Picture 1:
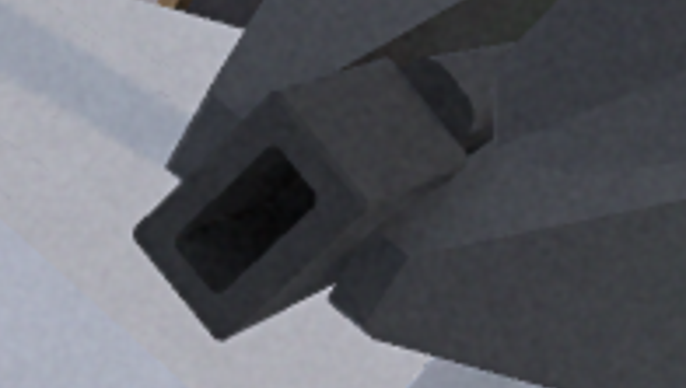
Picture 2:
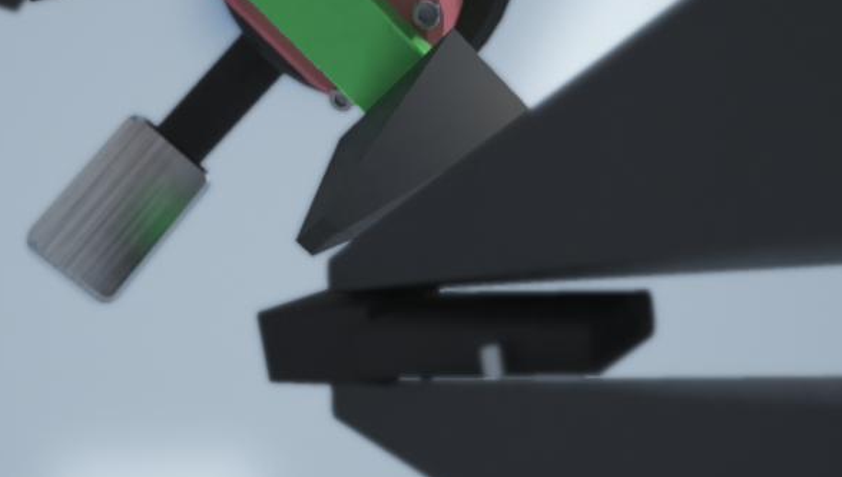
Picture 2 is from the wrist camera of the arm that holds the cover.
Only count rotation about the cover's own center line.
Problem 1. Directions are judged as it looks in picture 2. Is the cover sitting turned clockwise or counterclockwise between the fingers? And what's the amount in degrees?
14° counterclockwise

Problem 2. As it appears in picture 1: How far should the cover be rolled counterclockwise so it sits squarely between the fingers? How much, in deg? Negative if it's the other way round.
14

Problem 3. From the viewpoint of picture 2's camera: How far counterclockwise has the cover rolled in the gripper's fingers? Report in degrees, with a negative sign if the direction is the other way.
14

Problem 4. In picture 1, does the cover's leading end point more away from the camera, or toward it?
Toward

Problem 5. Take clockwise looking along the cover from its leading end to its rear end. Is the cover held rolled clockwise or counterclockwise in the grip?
Clockwise
